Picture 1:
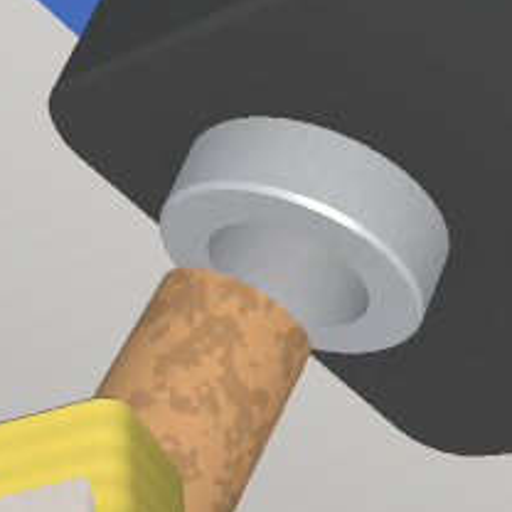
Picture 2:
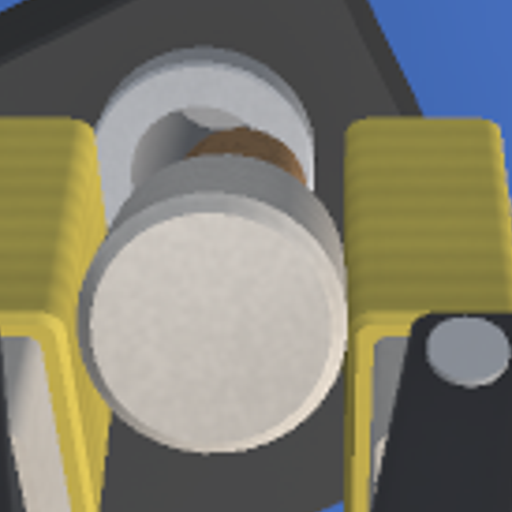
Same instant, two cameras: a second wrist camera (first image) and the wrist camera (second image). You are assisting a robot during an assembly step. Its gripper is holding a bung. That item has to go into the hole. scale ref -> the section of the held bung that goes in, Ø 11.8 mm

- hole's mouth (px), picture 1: (287, 276)
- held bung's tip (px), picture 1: (236, 317)
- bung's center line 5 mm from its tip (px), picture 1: (202, 379)
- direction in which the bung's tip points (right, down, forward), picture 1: [0.44, -0.85, 0.30]
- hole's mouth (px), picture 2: (200, 173)
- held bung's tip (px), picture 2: (241, 193)
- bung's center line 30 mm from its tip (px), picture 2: (218, 295)
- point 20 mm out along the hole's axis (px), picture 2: (183, 252)
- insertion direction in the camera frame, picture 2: [-0.01, -0.28, 0.96]
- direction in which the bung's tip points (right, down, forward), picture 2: [0.00, -0.20, 0.98]
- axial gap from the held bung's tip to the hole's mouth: 0.6 cm
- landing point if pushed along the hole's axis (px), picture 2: (243, 171)
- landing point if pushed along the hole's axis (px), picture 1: (268, 243)
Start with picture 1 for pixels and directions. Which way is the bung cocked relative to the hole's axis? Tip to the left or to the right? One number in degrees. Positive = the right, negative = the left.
4
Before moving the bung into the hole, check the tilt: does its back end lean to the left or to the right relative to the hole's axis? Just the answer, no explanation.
left
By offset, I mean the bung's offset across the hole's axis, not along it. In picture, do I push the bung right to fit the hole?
Yes
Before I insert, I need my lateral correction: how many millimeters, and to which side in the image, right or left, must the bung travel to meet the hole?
2 mm, right
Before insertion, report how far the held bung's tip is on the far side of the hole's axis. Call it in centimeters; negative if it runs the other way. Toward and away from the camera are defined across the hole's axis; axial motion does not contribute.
-0.3
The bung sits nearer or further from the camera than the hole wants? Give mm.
Nearer, 3 mm.
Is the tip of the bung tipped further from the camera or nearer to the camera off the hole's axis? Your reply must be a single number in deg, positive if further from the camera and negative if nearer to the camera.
-3
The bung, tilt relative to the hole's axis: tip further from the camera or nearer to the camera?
nearer
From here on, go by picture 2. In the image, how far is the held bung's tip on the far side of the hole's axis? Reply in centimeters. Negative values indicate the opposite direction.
-0.1
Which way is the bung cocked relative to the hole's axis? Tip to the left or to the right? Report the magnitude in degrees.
right, 1°
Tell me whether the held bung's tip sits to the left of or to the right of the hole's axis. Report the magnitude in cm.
right, 0.4 cm
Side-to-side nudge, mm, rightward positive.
-4 mm
